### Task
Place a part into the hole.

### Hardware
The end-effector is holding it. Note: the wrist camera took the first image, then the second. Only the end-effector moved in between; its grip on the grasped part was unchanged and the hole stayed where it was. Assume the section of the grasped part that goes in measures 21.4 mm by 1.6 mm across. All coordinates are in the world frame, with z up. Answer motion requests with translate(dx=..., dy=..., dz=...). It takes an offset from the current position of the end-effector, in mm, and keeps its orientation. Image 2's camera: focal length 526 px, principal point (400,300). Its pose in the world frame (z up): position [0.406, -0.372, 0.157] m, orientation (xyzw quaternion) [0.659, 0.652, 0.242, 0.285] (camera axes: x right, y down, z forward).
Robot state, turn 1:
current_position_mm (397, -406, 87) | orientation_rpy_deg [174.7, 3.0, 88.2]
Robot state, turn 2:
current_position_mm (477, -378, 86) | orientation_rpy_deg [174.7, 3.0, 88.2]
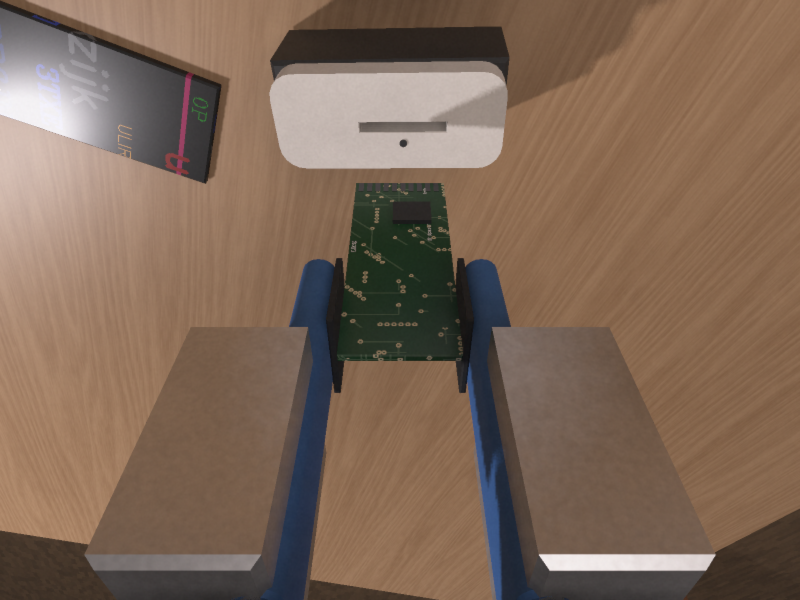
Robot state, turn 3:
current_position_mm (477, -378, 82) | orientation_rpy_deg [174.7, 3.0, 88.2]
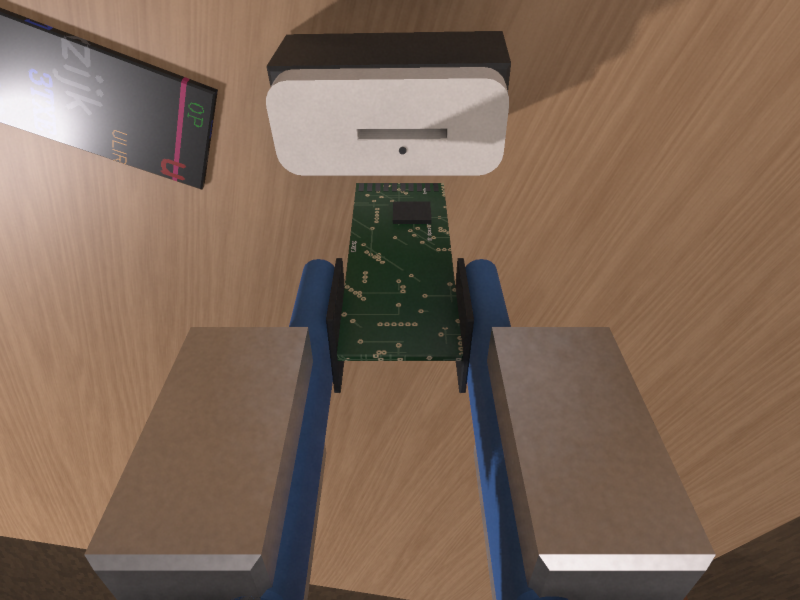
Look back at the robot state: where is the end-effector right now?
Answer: (477, -378, 82)
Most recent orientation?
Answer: [174.7, 3.0, 88.2]
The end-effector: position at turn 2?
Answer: (477, -378, 86)
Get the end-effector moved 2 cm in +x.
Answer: translate(dx=20, dy=0, dz=0)
